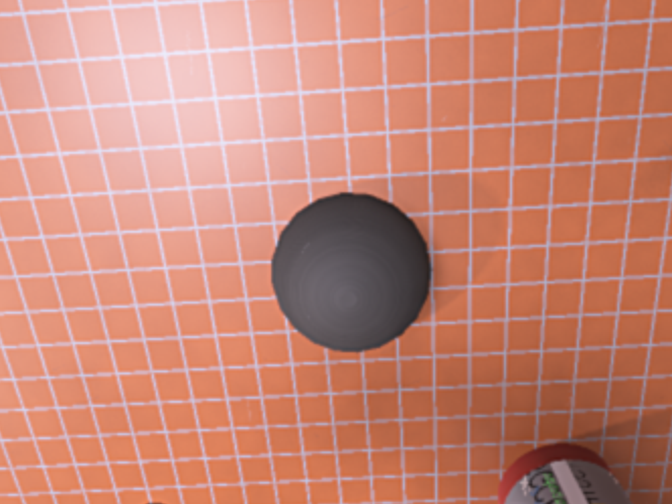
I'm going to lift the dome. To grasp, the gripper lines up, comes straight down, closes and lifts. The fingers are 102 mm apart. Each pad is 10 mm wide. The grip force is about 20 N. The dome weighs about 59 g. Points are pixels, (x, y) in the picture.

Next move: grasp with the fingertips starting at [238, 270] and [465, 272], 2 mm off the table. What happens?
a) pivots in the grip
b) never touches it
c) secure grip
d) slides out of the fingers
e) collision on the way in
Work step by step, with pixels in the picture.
Way in: clear.
The fingers overlap it by 34 mm from their tips.
Width at the pads: 71 mm
Once gripped, the pads press on it about 5° from head-on.
Weight: about 59 g
Center of mass: [350, 282], 2 mm horizontally from the middle of where it's gripped
The pads can hold that.
Answer: c
